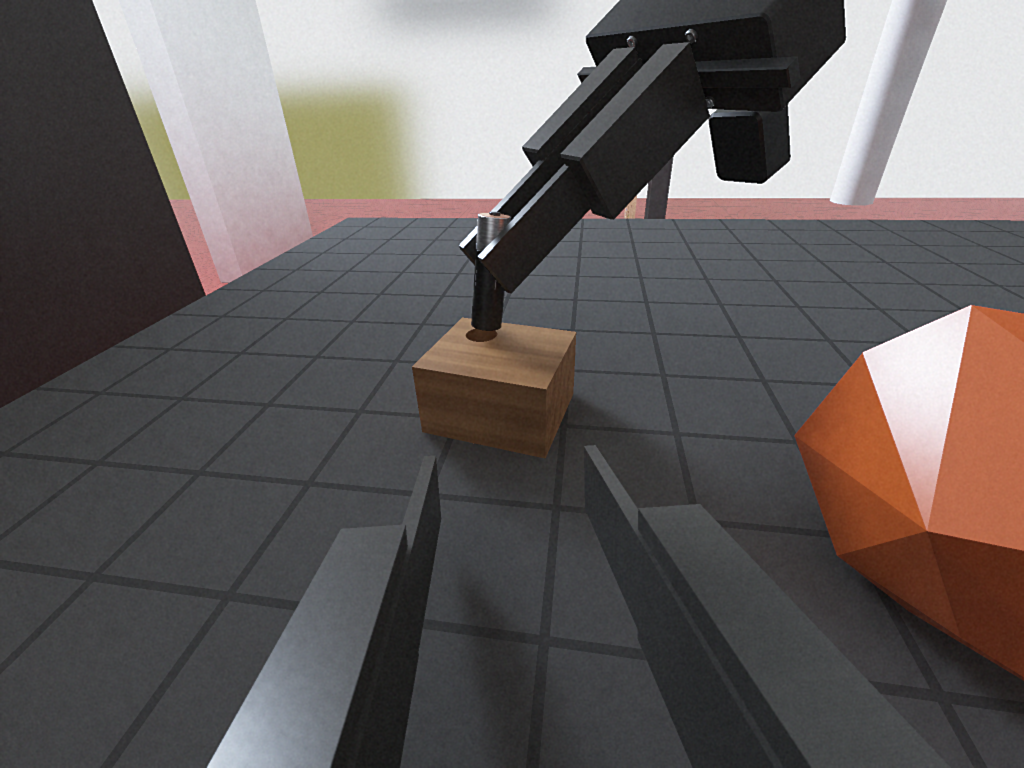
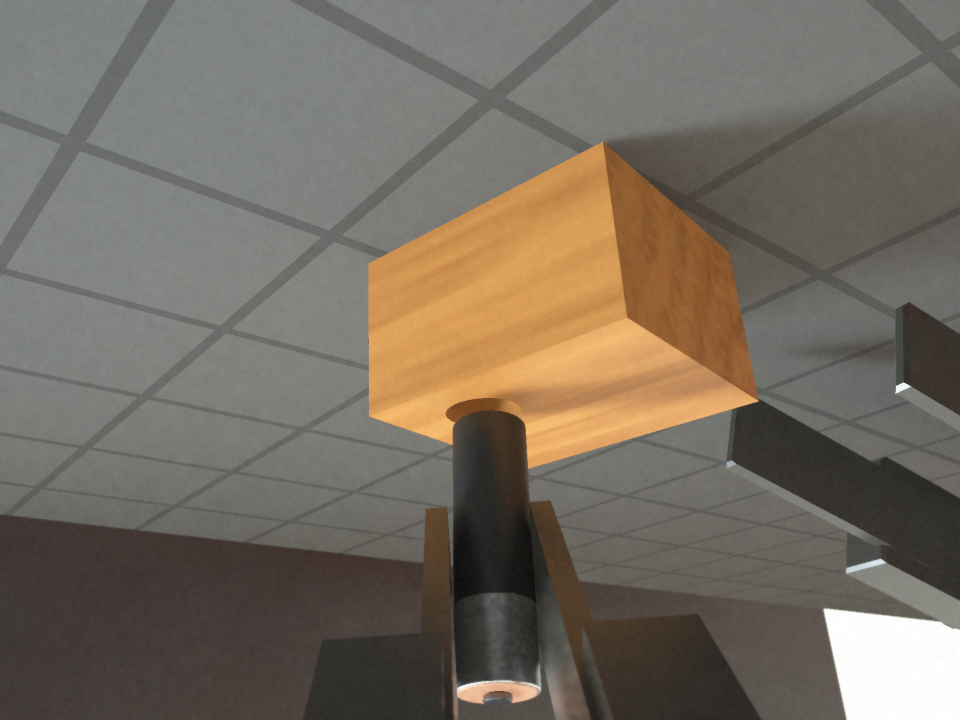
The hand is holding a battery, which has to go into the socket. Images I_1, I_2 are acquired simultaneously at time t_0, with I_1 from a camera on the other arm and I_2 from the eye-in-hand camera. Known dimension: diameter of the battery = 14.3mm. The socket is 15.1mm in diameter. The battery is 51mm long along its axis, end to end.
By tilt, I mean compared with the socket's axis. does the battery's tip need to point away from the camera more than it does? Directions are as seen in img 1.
yes
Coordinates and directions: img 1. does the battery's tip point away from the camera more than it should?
no
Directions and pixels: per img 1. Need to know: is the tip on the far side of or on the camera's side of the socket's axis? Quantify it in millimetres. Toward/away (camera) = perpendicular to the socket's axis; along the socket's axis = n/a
Far side, 0.3 mm
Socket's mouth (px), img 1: (481,334)
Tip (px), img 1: (486,326)
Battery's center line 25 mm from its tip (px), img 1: (490,273)
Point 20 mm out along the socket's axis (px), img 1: (478,294)
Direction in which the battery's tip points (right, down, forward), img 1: [-0.09, 0.90, 0.42]
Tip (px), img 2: (489,427)
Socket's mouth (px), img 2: (483,412)
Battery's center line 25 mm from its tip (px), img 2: (493,549)
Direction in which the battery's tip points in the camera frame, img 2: [-0.02, -0.83, 0.56]
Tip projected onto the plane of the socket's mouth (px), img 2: (487,407)
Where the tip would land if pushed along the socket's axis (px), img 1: (486,334)
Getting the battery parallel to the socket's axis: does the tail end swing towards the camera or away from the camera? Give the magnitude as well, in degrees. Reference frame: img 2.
Away, 9°
